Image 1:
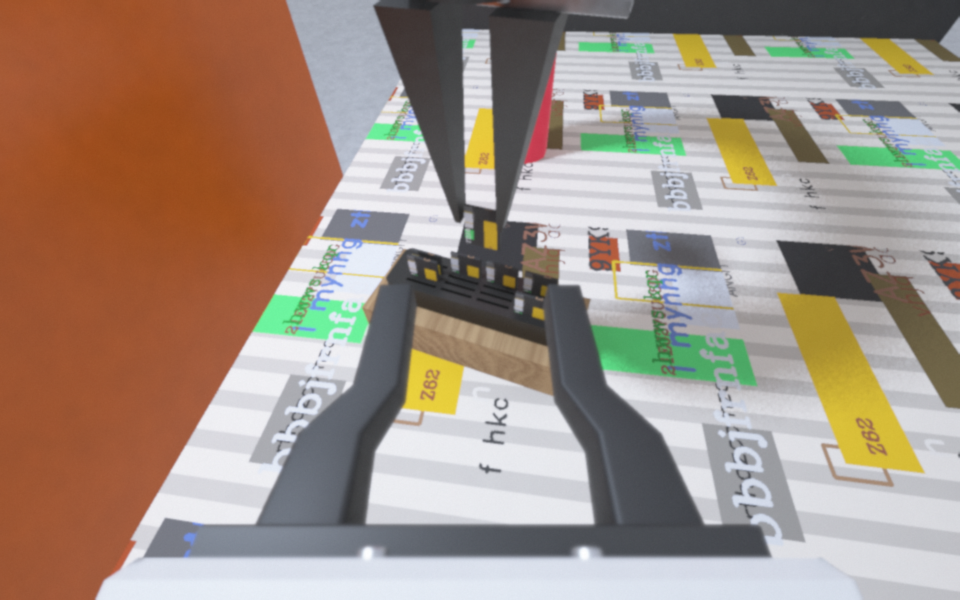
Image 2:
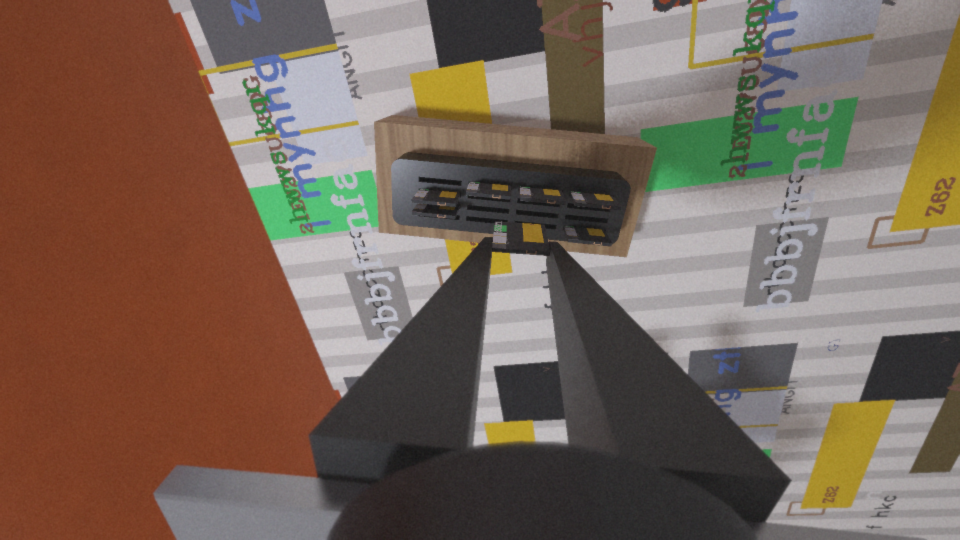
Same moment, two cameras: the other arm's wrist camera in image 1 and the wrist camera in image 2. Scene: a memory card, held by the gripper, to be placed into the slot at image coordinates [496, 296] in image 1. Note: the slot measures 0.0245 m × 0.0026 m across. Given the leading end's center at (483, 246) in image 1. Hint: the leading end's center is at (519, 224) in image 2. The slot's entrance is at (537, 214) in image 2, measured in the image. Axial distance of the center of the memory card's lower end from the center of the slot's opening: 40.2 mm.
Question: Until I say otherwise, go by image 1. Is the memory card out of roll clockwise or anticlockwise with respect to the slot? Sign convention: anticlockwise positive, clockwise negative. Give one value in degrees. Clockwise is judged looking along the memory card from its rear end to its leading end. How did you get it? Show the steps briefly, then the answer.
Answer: Across its leading end, its midline runs from (466, 242) to (500, 249)
Matched to the slot, that would run from (466, 241) to (500, 250)
So it's rolled about 2° anticlockwise
Answer: 2
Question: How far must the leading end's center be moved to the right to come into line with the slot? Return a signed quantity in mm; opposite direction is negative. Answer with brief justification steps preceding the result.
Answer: Leading end at (483, 246), slot at (496, 296)
Gap along the axis ≈ 40.2 mm
Pushed straight in, it lands at (484, 285)
Its miss has a component of 11.6 px to the left
Scale that way ≈ 1.35 px/mm
Offset = 11.6 / 1.35 = 8.6 mm
Answer: 8.6
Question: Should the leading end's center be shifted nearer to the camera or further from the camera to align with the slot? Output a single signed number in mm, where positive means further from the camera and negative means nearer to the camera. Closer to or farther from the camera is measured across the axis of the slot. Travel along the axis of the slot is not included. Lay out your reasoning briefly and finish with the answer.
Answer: Image 1: leading end at (483, 246), slot at (496, 296)
Image 2: leading end at (519, 224), slot at (537, 214)
Let g be the gap along the axis, d the offset away from image 1's camera, and s the offset to the right in image 1
s ≈ -8.6 mm
In image 1 it looks 33.8 mm out along the axis: 0.64 g + 0.77 d + 0.02 s = 33.8
In image 2 it looks 3.4 mm out along the axis: 0.33 g - 0.94 d - 0.06 s = 3.4
Solving: g = 39.9 mm, d = 10.9 mm
Answer: -10.9
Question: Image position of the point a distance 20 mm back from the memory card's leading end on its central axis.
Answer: (482, 223)
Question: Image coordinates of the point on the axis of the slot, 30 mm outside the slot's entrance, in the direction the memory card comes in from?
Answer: (496, 268)
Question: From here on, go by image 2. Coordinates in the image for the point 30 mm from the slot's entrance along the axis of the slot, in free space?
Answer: (540, 233)
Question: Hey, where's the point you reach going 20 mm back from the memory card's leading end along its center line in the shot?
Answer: (520, 240)
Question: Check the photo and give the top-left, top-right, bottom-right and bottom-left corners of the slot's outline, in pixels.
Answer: (516, 209), (558, 214), (557, 218), (515, 214)
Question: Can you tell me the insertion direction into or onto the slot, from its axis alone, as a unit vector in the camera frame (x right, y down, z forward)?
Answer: [0.07, -0.45, 0.89]
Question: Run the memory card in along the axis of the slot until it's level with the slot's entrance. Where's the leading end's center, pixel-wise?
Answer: (518, 200)
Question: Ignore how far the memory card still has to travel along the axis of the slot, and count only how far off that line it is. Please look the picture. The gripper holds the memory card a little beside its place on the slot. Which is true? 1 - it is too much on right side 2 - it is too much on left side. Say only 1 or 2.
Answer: 2
